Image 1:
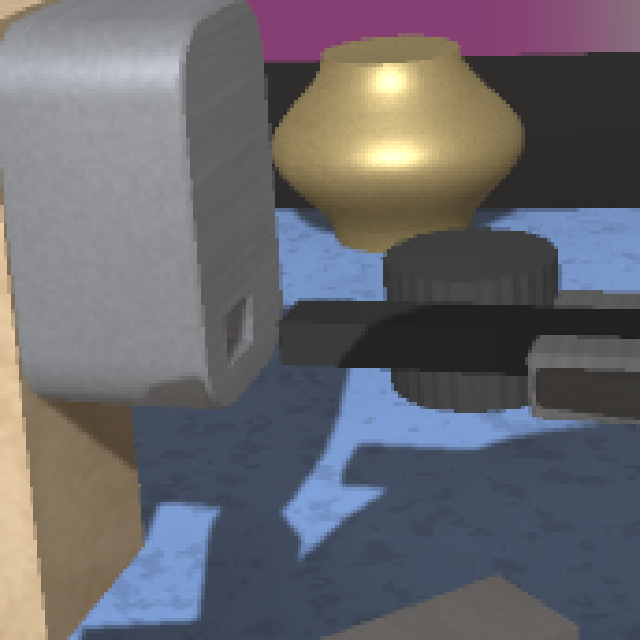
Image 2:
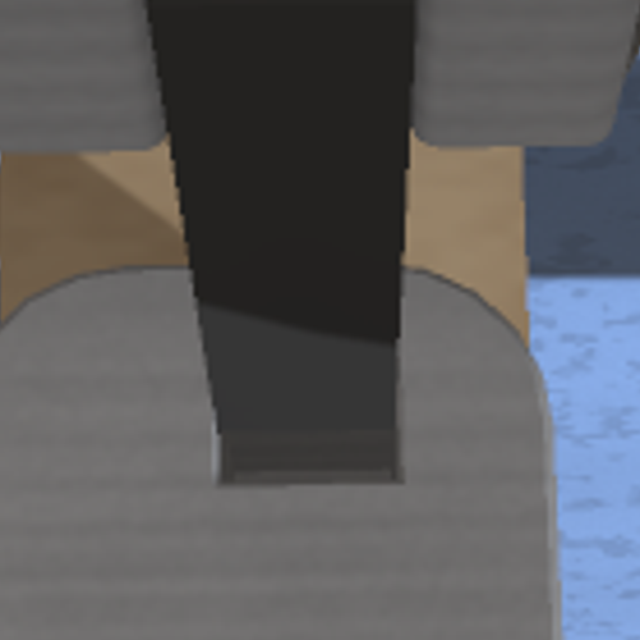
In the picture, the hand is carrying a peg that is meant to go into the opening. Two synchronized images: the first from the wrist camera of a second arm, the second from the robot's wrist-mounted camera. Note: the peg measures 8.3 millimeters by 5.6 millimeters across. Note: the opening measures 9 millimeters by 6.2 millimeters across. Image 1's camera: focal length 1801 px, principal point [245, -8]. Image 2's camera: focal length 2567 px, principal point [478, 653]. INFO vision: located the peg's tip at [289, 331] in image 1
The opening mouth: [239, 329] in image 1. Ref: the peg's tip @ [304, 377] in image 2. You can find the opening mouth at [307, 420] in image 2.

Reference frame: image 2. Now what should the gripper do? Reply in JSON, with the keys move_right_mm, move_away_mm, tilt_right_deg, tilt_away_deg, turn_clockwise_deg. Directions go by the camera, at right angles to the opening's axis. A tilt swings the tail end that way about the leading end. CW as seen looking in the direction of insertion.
{"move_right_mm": 0.0, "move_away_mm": 0.0, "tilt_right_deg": 0, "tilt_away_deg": 0, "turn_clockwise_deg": 0}
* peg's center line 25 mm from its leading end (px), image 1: [486, 338]
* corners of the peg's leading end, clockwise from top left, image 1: [297, 298], [301, 340], [280, 364], [276, 321]
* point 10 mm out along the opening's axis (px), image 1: [315, 332]
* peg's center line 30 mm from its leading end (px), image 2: [290, 108]
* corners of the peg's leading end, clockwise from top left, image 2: [216, 323], [391, 320], [394, 431], [217, 434]
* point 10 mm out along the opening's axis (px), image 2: [303, 353]
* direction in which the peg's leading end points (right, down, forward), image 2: [-0.05, 0.22, 0.97]
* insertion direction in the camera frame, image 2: [-0.05, 0.23, 0.97]
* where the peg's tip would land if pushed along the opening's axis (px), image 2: [307, 420]
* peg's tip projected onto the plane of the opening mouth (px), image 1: [239, 329]
